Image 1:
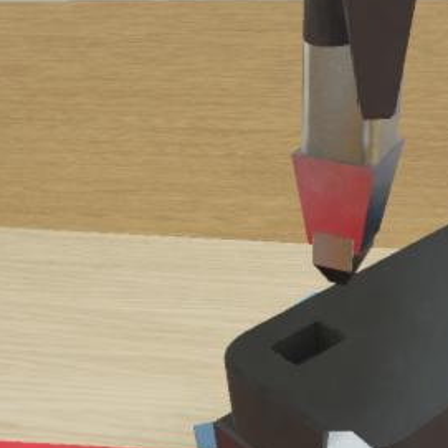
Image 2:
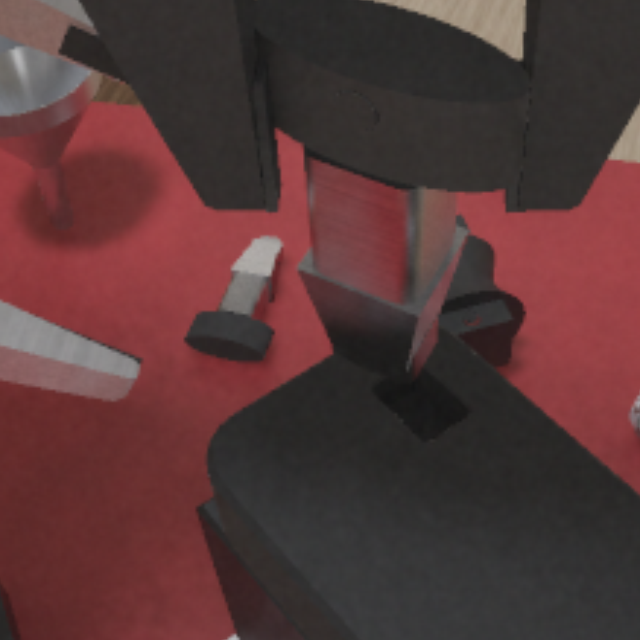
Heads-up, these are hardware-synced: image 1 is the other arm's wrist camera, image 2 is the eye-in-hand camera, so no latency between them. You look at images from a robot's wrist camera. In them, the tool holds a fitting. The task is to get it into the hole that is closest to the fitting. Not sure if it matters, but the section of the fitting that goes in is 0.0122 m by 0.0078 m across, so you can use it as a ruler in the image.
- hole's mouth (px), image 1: [307, 341]
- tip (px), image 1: [342, 277]
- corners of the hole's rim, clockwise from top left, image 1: [267, 346], [316, 319], [346, 336], [297, 364]
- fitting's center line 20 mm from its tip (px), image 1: [347, 178]
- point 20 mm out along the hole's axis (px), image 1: [301, 257]
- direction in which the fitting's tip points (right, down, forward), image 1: [-0.03, 0.80, 0.59]
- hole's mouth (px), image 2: [420, 398]
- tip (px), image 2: [384, 366]
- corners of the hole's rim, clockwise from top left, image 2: [369, 387], [415, 357], [472, 410], [425, 442]
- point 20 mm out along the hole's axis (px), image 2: [420, 316]
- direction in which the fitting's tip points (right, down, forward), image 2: [-0.02, 0.69, 0.72]
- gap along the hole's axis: 18 mm
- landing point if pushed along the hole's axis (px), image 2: [387, 437]
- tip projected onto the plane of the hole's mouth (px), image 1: [344, 352]

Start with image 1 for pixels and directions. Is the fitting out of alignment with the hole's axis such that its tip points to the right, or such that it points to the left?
left

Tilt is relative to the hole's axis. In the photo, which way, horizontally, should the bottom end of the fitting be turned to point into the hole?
Right

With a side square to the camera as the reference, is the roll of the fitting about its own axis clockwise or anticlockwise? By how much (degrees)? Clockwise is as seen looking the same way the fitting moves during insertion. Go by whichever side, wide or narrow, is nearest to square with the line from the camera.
clockwise, 19.8 degrees

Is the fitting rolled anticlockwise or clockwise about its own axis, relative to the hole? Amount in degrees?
anticlockwise, 24.8 degrees

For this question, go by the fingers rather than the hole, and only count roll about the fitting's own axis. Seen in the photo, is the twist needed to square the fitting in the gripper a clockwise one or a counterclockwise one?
It's a counterclockwise twist.

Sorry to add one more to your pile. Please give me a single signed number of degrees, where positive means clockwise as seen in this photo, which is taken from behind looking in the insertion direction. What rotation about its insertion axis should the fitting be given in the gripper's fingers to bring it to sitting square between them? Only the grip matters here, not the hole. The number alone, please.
-25.4

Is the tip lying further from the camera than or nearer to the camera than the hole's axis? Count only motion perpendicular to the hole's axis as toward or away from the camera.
nearer

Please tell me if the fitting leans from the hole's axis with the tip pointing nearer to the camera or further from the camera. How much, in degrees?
nearer, 1.2 degrees

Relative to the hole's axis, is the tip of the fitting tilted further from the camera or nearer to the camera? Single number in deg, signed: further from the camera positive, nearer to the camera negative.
-1.2
